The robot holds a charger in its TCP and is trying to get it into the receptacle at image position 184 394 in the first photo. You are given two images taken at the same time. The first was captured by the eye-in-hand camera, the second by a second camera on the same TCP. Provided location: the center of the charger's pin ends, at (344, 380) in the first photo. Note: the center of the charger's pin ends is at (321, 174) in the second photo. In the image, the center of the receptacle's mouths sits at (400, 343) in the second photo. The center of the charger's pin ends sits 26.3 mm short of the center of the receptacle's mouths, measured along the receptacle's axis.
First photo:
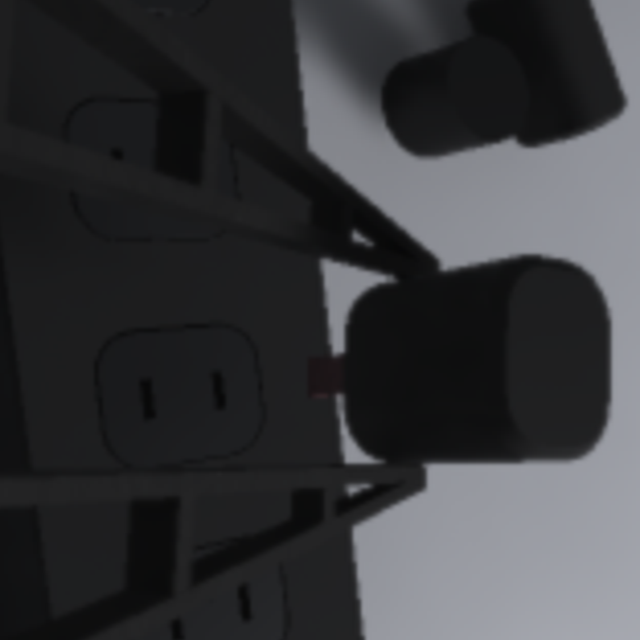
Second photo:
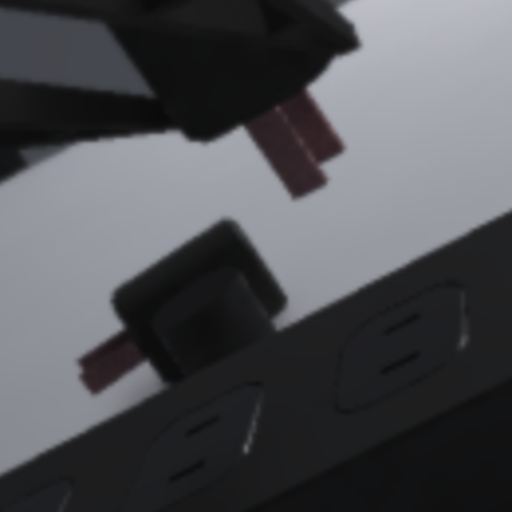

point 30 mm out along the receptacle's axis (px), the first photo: (277, 392)
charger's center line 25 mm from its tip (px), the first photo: (439, 370)
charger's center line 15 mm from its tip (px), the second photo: (270, 98)
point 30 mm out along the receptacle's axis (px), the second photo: (301, 185)
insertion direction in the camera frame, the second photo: [0.48, 0.84, 0.26]
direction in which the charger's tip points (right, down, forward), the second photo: [0.51, 0.82, 0.25]
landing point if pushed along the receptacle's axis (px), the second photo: (401, 302)
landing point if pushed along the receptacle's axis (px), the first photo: (261, 383)
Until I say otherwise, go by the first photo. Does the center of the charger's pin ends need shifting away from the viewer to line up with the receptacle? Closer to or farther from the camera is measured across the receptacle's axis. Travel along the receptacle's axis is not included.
no
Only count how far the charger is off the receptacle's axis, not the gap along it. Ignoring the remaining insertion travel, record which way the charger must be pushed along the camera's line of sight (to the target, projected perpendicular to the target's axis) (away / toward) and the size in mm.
Toward, 14.4 mm
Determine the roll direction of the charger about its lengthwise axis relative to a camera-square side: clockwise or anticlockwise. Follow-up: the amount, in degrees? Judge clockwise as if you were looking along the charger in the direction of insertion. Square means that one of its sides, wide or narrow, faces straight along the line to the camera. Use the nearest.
clockwise, 9°
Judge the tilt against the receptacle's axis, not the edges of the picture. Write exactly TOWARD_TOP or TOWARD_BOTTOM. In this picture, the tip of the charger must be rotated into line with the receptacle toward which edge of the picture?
TOWARD_TOP
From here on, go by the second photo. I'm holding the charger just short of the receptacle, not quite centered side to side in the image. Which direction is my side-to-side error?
Rightward.
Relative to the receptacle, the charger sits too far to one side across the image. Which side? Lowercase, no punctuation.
right
